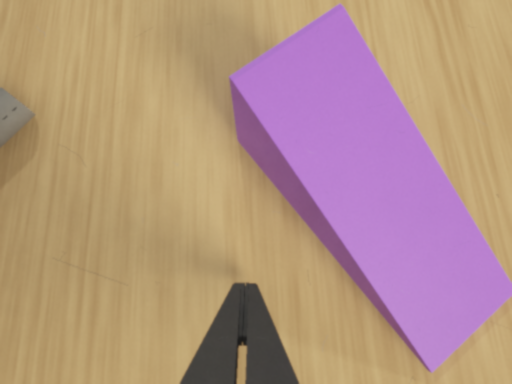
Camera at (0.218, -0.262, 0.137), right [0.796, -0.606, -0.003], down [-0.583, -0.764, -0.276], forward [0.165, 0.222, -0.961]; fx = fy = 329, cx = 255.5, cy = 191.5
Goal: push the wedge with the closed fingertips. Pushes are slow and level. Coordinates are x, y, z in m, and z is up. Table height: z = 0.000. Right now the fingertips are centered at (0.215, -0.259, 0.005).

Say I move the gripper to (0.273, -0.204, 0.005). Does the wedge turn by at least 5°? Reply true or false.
true
